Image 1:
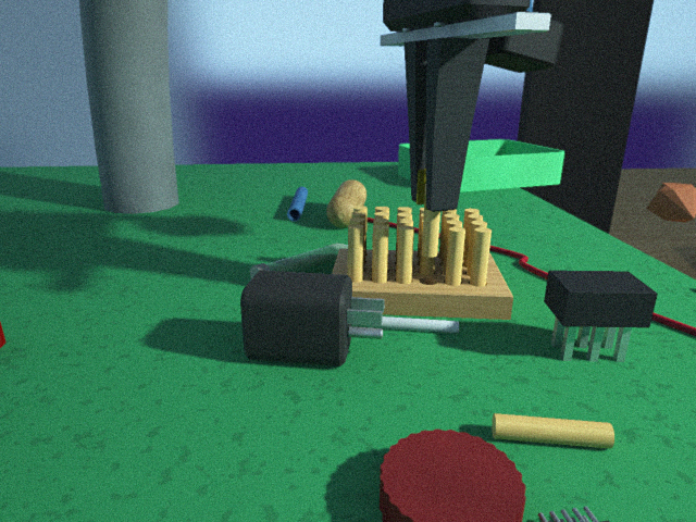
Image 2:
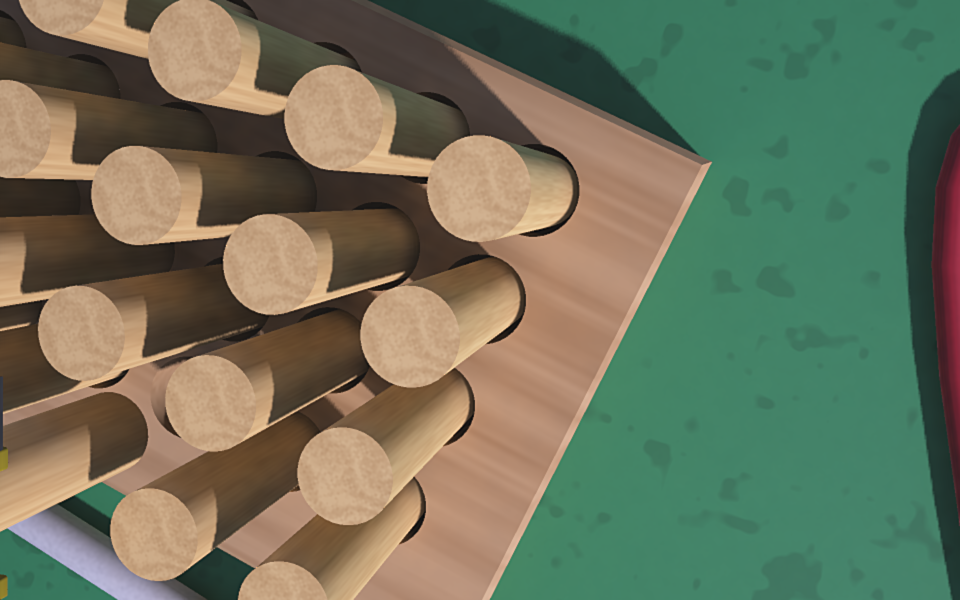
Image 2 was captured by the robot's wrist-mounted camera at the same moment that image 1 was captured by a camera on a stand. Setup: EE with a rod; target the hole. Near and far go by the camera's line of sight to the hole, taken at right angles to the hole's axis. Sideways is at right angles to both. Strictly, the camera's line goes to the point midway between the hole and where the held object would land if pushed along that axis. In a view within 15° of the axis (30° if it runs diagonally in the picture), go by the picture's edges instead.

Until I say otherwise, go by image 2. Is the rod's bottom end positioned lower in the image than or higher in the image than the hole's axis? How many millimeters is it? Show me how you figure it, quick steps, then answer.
Tip at (111, 431), hole at (189, 398)
Gap along the axis ≈ 16.1 mm
Pushed straight in, it lands at (184, 401)
Its miss has a component of 1.2 px down in the image
Scale that way ≈ 8.24 px/mm
Offset = 1.2 / 8.24 = 0.1 mm
So: 0.1 mm lower

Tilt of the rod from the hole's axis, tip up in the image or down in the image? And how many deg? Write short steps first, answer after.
Tip at (111, 431)
10 mm back along its center line: (53, 455)
If it were straight, that would be at (53, 455)
The difference has a component of 0.0 px down in the image
At about 10.41 px/mm, that's 0.0 / 10.41 = 0.0 mm
Its rear end leans asin(0.0 / 10) = 0° that way
So: 0 deg

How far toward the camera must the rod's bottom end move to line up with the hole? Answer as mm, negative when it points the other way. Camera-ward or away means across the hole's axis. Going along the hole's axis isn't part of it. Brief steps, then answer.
Image 2: tip at (111, 431), hole at (189, 398)
Image 1: tip at (429, 254), hole at (428, 281)
Let g be the gap along the axis, d the offset away from image 2's camera, and s the offset downward in image 2
s ≈ 0.1 mm
In image 2 it looks 8.6 mm out along the axis: 0.5 g + 0.87 d = 8.6
In image 1 it looks 14.6 mm out along the axis: 0.92 g - 0.31 d - 0.23 s = 14.6
Solving: g = 16.1 mm, d = 0.6 mm
So: +0.6
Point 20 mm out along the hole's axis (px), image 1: (430, 247)
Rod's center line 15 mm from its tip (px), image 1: (431, 228)
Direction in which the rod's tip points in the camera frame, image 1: [0.00, 0.94, 0.35]
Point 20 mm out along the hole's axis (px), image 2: (95, 436)
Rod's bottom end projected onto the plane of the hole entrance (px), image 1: (427, 281)

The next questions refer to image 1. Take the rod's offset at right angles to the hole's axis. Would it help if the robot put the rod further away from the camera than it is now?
Yes

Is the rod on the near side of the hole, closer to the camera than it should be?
Yes
